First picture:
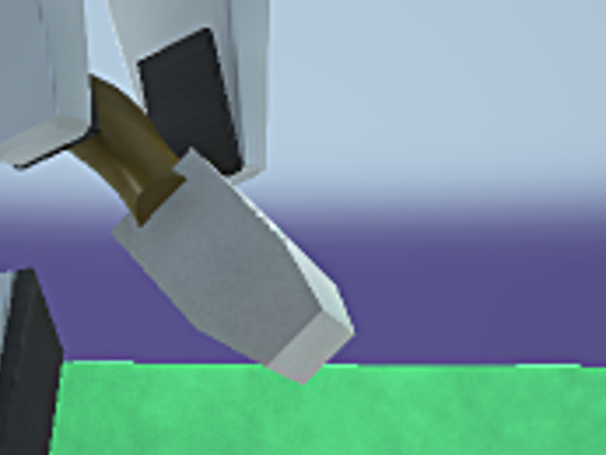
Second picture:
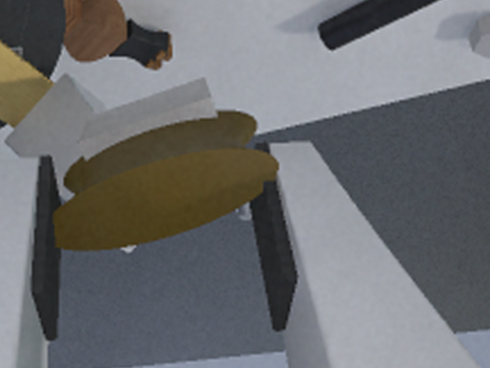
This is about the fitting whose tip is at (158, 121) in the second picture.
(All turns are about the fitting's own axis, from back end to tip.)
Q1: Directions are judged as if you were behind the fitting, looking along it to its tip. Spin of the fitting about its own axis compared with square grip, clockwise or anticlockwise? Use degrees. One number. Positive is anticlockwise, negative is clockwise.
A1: 16

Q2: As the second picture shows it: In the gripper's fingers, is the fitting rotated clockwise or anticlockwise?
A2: Anticlockwise
